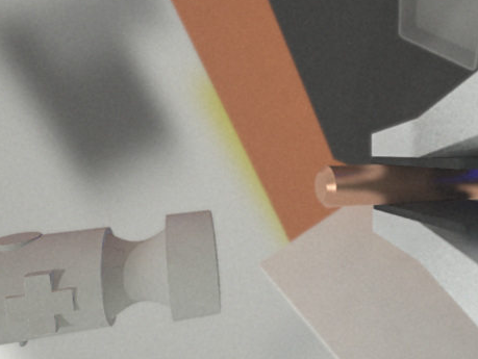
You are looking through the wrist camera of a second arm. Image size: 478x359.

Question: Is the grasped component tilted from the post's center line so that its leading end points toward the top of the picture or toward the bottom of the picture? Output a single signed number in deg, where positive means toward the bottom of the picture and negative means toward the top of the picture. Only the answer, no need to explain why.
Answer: -3
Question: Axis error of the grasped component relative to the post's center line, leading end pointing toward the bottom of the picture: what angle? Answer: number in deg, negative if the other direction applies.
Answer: -3
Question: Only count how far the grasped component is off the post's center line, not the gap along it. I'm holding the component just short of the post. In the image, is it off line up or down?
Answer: down
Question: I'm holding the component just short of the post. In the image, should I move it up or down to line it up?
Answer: up
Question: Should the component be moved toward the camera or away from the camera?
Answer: toward the camera
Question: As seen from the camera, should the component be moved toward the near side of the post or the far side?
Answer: near
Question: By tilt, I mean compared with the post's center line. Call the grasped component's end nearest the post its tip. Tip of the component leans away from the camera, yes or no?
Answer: No
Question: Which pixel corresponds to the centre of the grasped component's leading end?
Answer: (215, 260)
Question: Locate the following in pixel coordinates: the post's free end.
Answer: (320, 186)
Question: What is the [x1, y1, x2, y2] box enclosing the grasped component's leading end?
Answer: [210, 209, 221, 313]
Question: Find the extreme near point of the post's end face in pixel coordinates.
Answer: (326, 185)
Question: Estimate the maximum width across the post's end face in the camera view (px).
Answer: 29
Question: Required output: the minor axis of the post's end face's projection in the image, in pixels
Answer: 12
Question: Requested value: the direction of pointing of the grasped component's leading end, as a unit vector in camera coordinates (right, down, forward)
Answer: [0.97, -0.08, 0.22]
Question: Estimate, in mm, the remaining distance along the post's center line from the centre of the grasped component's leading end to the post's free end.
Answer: 18 mm
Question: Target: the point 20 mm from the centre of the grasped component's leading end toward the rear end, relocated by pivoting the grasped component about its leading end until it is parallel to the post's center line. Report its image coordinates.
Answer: (100, 270)
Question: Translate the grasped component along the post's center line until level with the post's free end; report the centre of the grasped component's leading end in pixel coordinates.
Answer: (303, 252)
